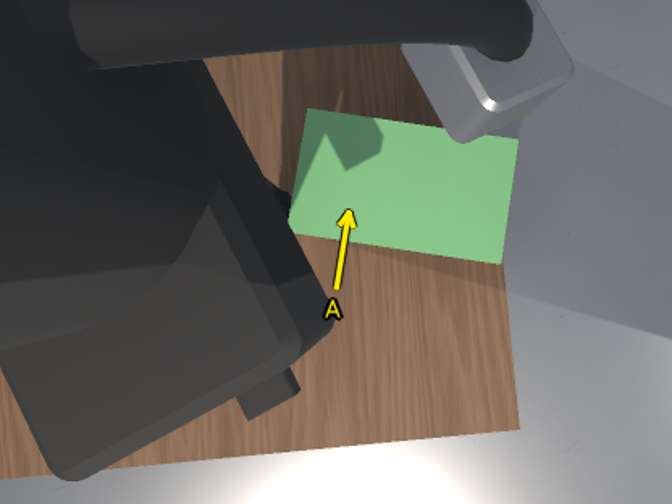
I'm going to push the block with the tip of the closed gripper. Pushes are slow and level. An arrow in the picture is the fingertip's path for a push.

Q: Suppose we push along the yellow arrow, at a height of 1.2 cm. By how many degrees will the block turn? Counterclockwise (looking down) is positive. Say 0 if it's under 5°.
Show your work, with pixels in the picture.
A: The push goes from [336, 287] to [348, 212].
In the picture, it goes mostly up.
The center of mass is at [407, 192].
The push's line passes left of the center of mass.
Pushing up, left of the center of mass, turns it clockwise.
Answer: -26
